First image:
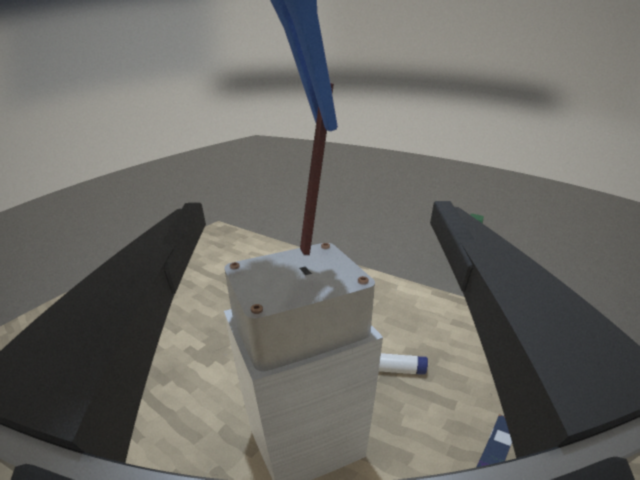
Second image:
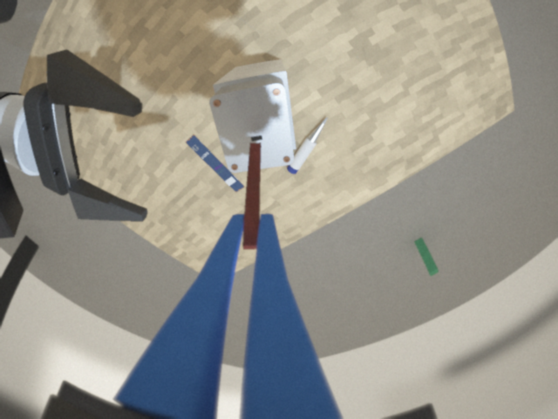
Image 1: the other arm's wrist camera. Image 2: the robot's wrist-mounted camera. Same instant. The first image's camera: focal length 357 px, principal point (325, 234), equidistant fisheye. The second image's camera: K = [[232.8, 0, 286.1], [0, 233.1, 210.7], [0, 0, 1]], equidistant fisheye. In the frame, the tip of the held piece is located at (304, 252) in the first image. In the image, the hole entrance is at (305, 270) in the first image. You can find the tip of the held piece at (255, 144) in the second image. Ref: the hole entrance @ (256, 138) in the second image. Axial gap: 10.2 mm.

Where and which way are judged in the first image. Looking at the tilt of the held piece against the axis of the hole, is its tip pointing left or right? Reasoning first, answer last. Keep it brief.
Tip at (304, 252)
50 mm back along its center line: (318, 148)
If it were straight, that would be at (302, 149)
The difference has a component of 16.6 px right
At about 2.3 px/mm, that's 16.6 / 2.3 = 7.2 mm
Its rear end leans asin(7.2 / 50) = 8° that way, so its tip points left
=> left

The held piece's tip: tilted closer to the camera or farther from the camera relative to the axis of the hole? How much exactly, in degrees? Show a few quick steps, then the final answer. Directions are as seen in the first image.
If it were straight, the held piece would be seen about 62° from end-on
It's seen about 66° from end-on
Its rear end leans 66 - 62 = 4° farther from the camera, so its tip points closer to the camera
=> closer, 4°

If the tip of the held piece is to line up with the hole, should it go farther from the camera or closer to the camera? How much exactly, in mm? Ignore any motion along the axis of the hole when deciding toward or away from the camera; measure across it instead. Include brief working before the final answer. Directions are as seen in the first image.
The first image: tip at (304, 252), hole at (305, 270)
The second image: tip at (255, 144), hole at (256, 138)
Let g be the gap along the axis, d the offset away from the first image's camera, and s the offset to the right in the first image
s ≈ -0.1 mm
In the first image it looks 8.8 mm out along the axis: 0.86 g + 0.51 d = 8.8
In the second image it looks -0.1 mm across the axis (right is positive): 1.0 d - 0.06 s = -0.1
Solving: g = 10.3 mm, d = -0.1 mm
=> farther, 0.1 mm

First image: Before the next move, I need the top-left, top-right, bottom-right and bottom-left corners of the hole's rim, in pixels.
(298, 267), (305, 266), (312, 273), (305, 275)

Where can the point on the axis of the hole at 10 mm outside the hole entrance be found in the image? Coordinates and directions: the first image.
(304, 252)

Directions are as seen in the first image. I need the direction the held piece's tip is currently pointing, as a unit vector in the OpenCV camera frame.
[-0.14, 0.92, 0.35]

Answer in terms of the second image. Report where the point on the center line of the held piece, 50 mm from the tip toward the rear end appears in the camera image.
(252, 198)

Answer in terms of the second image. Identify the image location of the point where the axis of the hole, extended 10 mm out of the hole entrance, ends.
(255, 144)

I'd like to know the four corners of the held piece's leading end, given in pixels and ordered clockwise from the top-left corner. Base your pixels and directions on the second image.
(250, 142), (261, 142), (261, 145), (250, 146)

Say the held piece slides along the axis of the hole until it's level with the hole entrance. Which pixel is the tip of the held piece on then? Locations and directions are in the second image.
(256, 138)

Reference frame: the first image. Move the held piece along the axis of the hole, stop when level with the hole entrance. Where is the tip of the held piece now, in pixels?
(305, 270)

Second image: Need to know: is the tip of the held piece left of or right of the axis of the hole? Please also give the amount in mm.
left, 0.1 mm
